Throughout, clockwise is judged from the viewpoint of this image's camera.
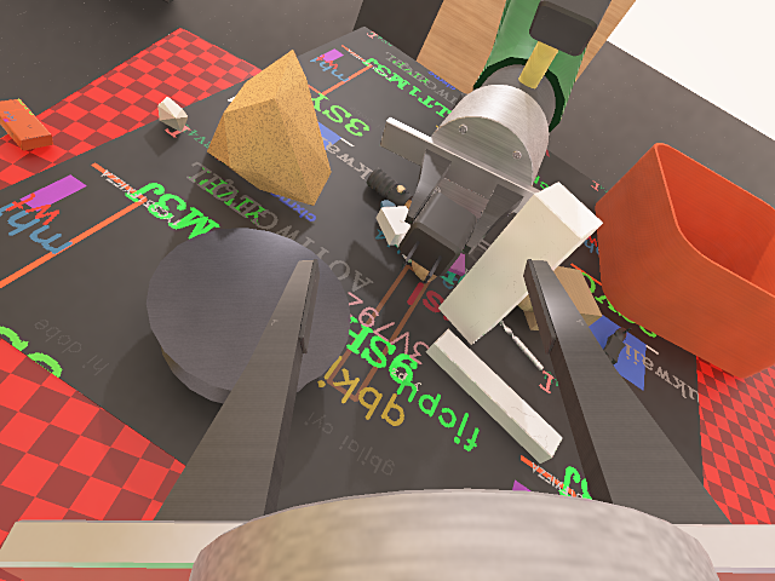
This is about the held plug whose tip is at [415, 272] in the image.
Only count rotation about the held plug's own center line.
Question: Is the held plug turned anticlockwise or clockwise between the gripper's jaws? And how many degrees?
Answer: Clockwise, 8 degrees
